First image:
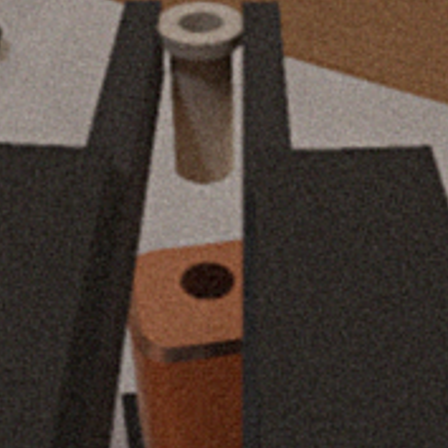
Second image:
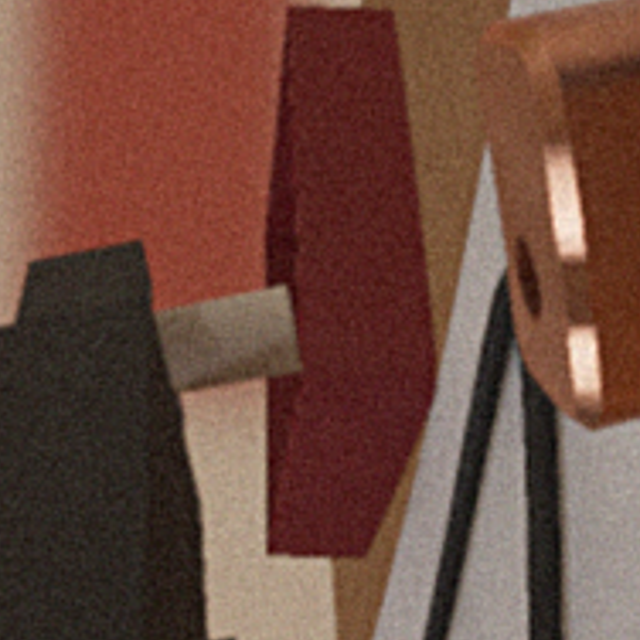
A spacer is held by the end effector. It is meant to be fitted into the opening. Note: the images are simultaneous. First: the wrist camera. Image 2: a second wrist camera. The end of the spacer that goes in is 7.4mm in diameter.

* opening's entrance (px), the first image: [207, 280]
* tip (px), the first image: [204, 166]
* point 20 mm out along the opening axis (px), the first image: [204, 170]
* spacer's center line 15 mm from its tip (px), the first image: [201, 63]
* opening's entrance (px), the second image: [527, 278]
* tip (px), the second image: [293, 328]
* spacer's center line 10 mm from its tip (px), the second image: [177, 350]
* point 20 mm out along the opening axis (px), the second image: [301, 326]
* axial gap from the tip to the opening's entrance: 0.0206 m
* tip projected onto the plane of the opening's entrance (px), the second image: [527, 278]
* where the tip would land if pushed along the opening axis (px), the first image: [207, 280]
